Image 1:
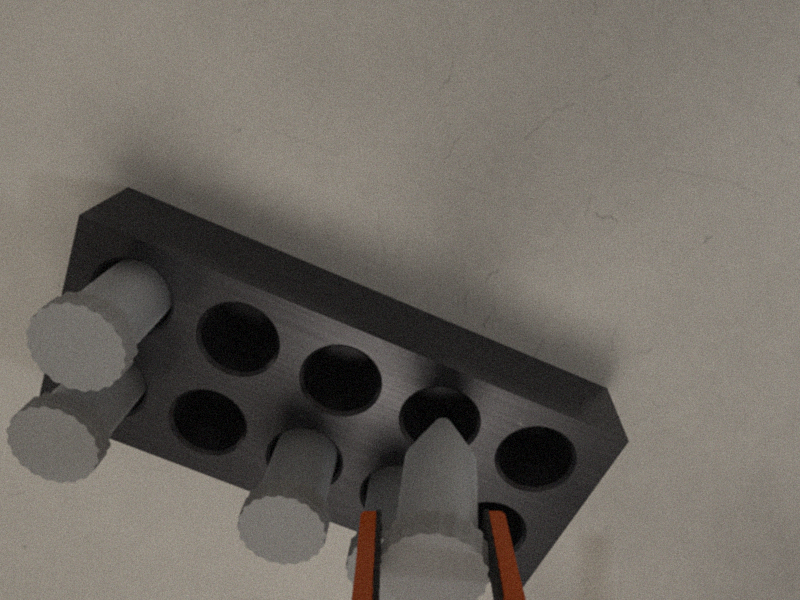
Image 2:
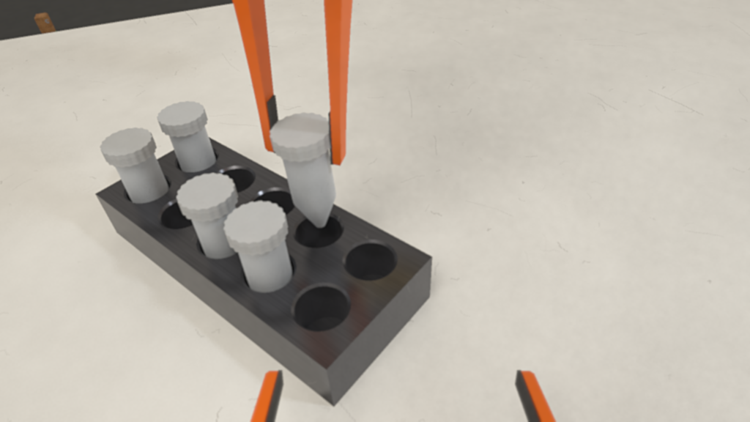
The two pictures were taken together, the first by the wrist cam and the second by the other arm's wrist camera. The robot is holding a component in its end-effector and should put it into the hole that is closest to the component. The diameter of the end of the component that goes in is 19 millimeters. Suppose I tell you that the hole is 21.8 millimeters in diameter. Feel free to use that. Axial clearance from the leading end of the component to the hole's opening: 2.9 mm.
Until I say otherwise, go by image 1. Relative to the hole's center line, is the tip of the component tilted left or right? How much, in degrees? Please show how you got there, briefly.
Tip at [443, 424]
50 mm back along its center line: [433, 566]
If it were straight, that would be at [440, 561]
The difference has a component of 6.4 px left
At about 4.68 px/mm, that's 6.4 / 4.68 = 1.4 mm
Its rear end leans asin(1.4 / 50) = 2° that way, so its tip points right
Answer: Right, 2°

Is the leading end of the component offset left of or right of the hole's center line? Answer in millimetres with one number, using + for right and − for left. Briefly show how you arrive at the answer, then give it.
Tip at [443, 424], hole at [439, 421]
Gap along the axis ≈ 2.9 mm
Pushed straight in, it lands at [443, 418]
Its miss has a component of 3.6 px right
Scale that way ≈ 3.48 px/mm
Offset = 3.6 / 3.48 = 1.0 mm
Answer: 1.0

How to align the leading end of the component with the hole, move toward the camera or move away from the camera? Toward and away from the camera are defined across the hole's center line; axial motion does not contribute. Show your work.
Image 1: tip at [443, 424], hole at [439, 421]
Image 2: tip at [320, 223], hole at [318, 229]
Let g be the gap along the axis, d the offset away from image 1's camera, and s the offset to the right in image 1
s ≈ 1.0 mm
In image 1 it looks 0.9 mm out along the axis: 0.57 g + 0.82 d = 0.9
In image 2 it looks 2.3 mm out along the axis: 0.72 g - 0.62 d - 0.31 s = 2.3
Solving: g = 2.9 mm, d = -0.9 mm
Answer: Away

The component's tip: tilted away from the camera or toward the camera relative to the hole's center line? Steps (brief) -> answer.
If it were straight, the component would be seen about 35° from end-on
It's seen about 37° from end-on
Its rear end leans 37 - 35 = 2° away from the camera, so its tip points toward the camera
Answer: Toward
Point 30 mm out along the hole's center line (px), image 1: [437, 492]
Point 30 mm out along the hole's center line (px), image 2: [310, 178]
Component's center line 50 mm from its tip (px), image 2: [301, 133]
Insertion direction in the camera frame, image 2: [0.04, 0.73, 0.68]
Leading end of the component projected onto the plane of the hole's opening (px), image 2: [321, 228]
